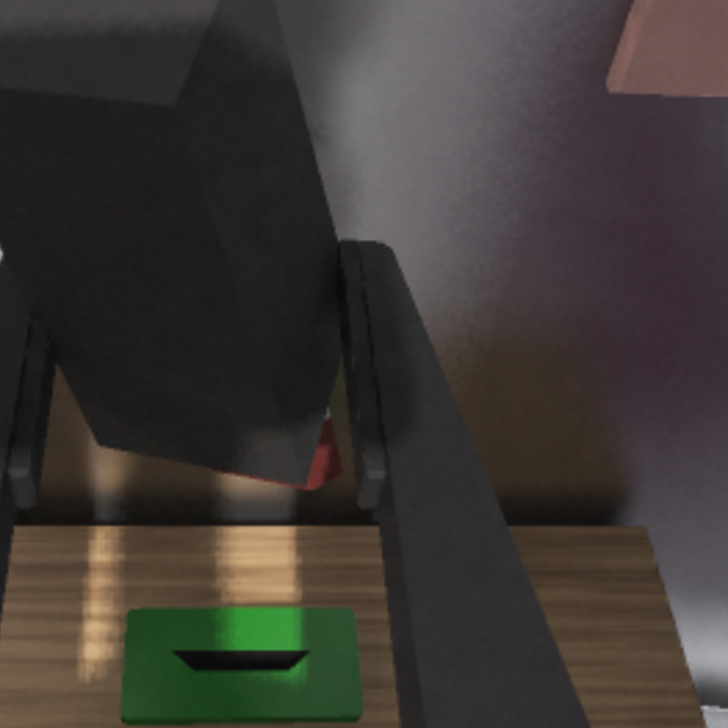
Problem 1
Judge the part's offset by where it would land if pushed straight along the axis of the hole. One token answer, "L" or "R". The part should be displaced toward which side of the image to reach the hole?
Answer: L
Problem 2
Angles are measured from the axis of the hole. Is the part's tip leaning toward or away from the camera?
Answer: It's leaning away from the camera.
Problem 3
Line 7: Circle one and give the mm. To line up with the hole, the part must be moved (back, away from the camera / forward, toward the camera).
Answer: Forward, toward the camera, 8 mm
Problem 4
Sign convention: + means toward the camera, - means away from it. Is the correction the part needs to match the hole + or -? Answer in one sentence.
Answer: The correction is +.
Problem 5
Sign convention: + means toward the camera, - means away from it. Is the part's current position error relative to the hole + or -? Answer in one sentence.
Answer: The error is -.
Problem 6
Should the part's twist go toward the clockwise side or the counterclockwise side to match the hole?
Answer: counterclockwise
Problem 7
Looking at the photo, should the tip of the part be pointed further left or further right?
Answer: It should be pointed further left.
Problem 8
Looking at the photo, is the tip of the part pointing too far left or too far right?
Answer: It's pointing too far right.
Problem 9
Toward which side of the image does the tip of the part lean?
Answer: Right
